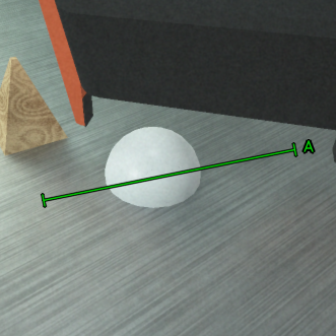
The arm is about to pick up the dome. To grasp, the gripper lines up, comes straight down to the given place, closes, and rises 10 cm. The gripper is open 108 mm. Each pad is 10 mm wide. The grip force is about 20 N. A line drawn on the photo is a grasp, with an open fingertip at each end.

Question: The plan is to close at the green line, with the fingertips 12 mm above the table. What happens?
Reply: It slips out as the fingers close.
